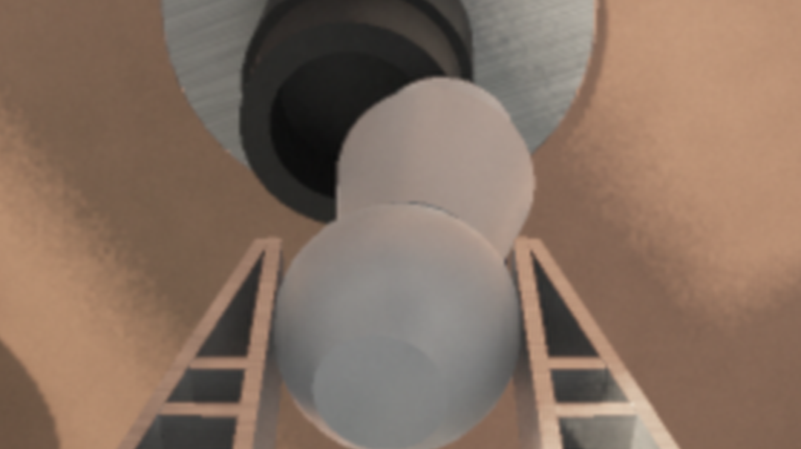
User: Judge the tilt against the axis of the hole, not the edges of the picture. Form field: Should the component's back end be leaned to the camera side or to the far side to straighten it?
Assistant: The back end should be leaned 3° to the far side.
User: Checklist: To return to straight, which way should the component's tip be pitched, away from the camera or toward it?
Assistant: The tip should be pitched 3° toward the camera.
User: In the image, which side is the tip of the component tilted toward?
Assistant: Right
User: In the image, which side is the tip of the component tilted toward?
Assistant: Right
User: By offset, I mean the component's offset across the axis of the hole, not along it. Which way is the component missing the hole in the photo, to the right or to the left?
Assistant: It's missing it to the right.
